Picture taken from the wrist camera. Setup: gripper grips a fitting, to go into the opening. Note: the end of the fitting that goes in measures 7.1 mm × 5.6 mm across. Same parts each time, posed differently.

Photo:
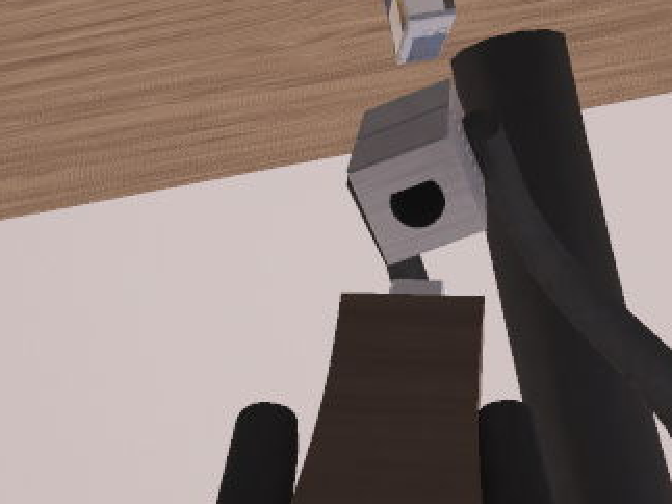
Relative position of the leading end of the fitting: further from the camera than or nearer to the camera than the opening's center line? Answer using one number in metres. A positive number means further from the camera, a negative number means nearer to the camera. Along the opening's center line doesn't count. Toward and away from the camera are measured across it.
0.0027

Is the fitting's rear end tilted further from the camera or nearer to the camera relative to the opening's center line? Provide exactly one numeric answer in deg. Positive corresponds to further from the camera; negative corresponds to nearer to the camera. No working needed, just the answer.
-1.5

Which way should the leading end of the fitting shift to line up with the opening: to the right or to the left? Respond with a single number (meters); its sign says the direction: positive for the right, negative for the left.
-0.0013

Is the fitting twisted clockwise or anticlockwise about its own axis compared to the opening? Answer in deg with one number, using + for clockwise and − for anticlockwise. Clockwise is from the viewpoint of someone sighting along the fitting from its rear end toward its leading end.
22.7

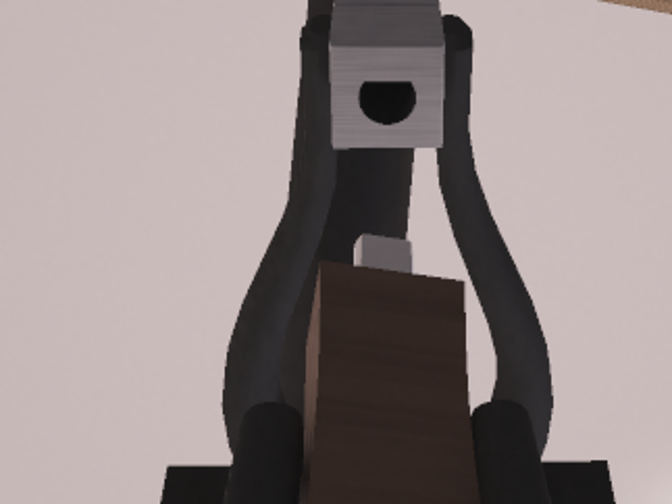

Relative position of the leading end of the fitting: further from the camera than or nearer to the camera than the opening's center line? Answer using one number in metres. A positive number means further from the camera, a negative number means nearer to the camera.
0.0082

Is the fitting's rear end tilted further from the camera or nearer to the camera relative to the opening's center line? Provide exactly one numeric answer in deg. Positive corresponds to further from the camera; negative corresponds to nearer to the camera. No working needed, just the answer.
0.0

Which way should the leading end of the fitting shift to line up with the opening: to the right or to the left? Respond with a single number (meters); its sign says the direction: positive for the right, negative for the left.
0.0006

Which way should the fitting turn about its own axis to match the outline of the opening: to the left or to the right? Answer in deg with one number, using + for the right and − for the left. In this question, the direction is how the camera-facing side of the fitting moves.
-10.0

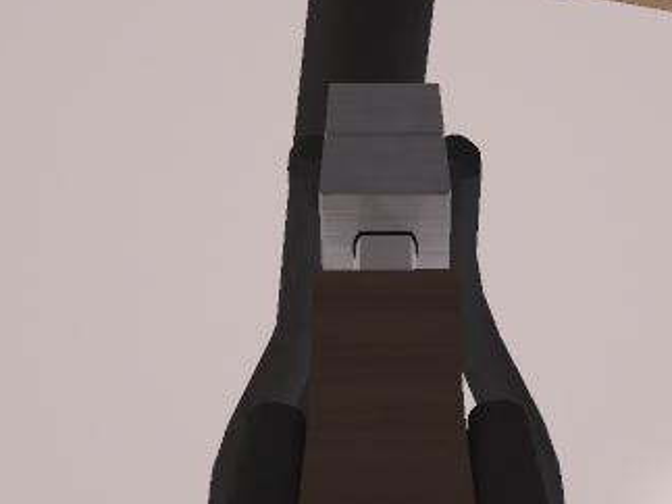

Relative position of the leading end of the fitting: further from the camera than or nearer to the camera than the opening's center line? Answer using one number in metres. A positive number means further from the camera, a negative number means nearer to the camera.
0.0000

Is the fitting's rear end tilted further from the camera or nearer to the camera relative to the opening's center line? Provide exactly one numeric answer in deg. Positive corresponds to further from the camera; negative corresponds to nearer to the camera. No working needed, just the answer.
0.0

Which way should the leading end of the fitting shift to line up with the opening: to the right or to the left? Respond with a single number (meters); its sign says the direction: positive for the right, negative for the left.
0.0000

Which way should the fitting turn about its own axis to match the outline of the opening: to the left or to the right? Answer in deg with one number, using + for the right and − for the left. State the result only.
0.0

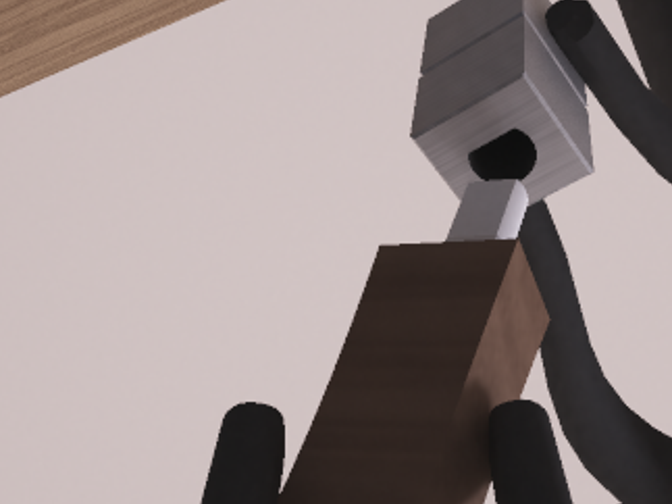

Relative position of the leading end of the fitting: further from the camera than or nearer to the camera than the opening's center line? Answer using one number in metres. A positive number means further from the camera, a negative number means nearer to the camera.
0.0023

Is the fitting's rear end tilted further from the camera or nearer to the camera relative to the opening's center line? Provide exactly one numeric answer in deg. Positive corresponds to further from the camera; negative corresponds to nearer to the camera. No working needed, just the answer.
11.0

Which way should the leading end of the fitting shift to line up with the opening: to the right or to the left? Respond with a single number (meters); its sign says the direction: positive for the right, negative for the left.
0.0004

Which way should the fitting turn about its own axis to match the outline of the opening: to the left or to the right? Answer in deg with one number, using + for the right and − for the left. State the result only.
-16.3

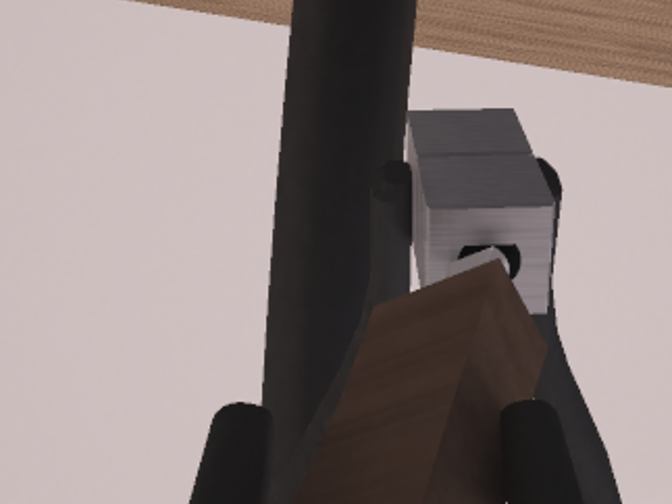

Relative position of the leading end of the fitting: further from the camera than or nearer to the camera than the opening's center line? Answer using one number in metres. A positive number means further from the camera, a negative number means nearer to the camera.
-0.0005

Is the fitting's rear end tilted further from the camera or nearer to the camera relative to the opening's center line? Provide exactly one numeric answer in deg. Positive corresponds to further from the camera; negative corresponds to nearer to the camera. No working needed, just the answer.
-4.5

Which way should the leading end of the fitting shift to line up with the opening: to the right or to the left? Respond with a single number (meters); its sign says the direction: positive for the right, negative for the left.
0.0012

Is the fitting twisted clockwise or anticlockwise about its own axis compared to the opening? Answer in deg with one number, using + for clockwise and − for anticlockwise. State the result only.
-29.2

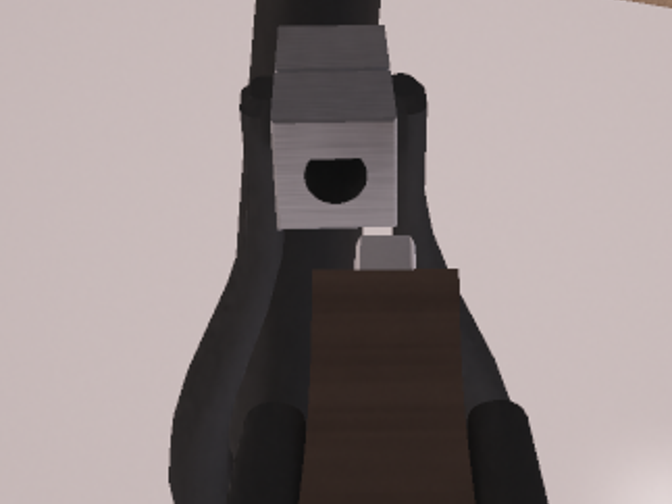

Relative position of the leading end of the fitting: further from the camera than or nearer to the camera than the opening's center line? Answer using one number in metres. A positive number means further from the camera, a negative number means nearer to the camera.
0.0048

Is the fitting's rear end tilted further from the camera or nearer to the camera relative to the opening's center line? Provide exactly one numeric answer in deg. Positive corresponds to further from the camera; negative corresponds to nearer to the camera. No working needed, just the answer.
-0.4

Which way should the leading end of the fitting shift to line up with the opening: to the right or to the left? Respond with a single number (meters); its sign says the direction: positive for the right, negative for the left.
-0.0055

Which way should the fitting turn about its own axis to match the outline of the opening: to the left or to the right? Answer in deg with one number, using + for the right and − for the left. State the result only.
0.0
